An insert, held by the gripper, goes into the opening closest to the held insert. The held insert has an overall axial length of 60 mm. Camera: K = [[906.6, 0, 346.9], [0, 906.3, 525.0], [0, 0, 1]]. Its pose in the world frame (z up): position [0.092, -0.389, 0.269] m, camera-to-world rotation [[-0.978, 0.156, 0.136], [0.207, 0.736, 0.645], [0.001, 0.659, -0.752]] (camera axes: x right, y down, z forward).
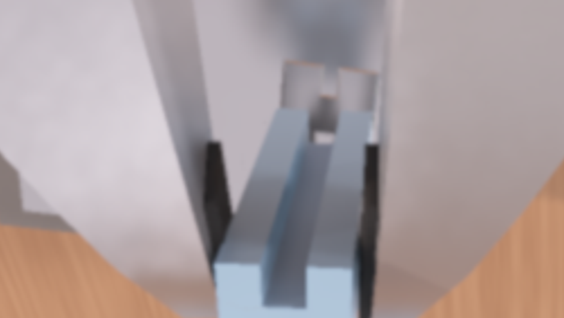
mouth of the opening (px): (326, 116)

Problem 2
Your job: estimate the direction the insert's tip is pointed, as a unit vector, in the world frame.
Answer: [-0.06, 0.02, -1.00]
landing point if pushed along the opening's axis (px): (327, 105)

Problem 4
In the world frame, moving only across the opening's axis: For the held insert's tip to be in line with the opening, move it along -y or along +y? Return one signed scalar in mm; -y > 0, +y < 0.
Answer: -2.0
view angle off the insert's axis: 19°

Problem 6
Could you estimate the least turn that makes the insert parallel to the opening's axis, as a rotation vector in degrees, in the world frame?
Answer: [-1, -3, 0]
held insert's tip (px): (324, 159)

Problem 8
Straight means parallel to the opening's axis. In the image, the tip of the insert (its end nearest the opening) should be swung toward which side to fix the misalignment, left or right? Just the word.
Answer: left

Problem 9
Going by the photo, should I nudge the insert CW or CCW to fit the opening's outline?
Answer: Nudge it 6° CW.

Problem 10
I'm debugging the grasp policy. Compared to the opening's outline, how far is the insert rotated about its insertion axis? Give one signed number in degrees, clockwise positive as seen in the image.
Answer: -6°

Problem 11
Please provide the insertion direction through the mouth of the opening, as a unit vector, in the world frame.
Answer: [0.00, 0.00, -1.00]

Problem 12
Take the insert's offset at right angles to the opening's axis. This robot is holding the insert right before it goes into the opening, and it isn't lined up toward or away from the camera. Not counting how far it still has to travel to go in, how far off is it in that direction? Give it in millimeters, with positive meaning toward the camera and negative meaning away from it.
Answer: +2.1 mm

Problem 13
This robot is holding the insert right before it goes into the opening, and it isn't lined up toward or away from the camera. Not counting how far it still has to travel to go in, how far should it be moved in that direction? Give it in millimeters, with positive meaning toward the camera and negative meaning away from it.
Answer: -2.1 mm
